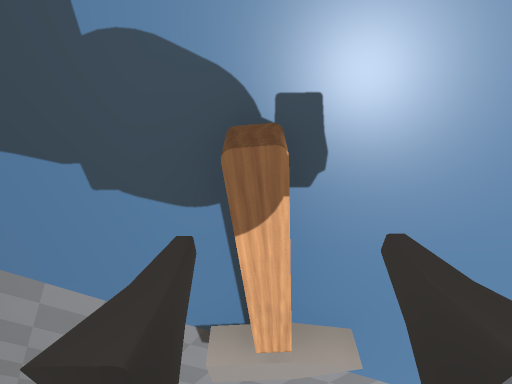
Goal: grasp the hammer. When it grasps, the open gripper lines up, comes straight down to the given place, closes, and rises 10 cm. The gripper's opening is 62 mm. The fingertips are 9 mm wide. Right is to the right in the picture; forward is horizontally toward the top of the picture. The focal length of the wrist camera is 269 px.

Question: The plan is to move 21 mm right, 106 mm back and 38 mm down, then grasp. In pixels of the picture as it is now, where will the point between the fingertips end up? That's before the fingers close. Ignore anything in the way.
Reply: [303, 312]

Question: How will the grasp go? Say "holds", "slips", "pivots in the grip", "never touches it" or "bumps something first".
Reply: bumps something first

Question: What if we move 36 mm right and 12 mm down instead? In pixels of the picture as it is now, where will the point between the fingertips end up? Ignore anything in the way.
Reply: [383, 219]

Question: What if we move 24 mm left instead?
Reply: [214, 243]
